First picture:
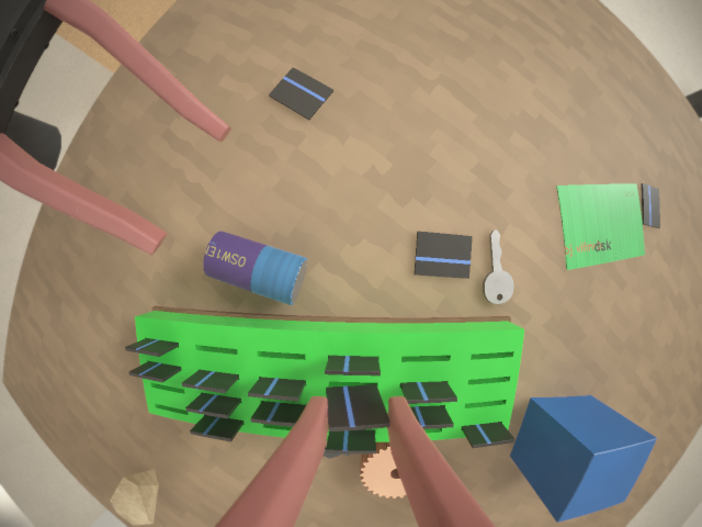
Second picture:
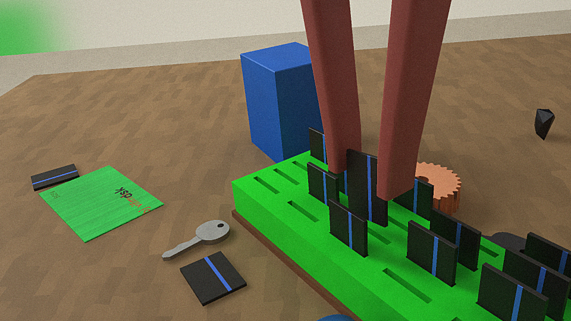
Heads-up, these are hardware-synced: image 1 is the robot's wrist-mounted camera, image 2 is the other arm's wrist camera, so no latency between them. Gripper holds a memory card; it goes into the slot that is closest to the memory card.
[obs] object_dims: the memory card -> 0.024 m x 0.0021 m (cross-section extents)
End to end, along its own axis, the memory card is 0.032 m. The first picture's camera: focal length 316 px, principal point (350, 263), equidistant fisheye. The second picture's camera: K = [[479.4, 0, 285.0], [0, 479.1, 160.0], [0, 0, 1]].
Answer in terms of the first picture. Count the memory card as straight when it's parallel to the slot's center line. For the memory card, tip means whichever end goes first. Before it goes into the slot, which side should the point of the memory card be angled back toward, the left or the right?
It should be angled back toward the right.

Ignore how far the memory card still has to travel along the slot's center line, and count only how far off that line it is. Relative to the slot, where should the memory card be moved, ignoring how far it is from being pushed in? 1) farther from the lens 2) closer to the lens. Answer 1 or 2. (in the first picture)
1

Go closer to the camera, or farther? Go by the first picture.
Farther.

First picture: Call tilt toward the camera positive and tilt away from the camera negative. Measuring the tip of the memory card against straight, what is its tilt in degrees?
+6°

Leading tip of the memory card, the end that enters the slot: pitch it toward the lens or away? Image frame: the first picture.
Away

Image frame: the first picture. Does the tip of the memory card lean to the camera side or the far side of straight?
It leans to the camera side, by 6°.
